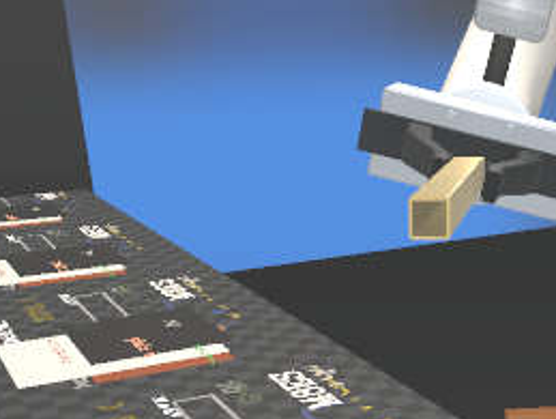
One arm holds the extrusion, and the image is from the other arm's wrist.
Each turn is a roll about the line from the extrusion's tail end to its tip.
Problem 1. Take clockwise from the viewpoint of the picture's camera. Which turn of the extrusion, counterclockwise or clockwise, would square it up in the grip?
Clockwise
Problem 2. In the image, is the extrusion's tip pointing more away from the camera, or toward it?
Toward
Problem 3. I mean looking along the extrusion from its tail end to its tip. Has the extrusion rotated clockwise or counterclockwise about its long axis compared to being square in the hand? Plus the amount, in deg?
Clockwise, 14°
